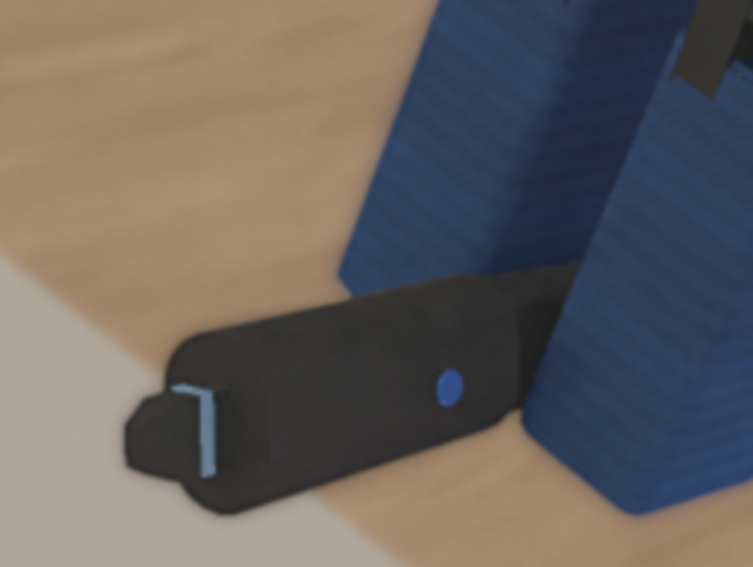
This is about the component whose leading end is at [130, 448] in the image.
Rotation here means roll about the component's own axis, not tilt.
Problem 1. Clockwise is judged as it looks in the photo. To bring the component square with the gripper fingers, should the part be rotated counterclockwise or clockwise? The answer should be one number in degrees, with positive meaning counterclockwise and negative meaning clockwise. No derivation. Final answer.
-25

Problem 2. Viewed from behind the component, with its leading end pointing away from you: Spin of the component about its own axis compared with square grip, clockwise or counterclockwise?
Clockwise

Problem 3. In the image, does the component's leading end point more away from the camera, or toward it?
Toward
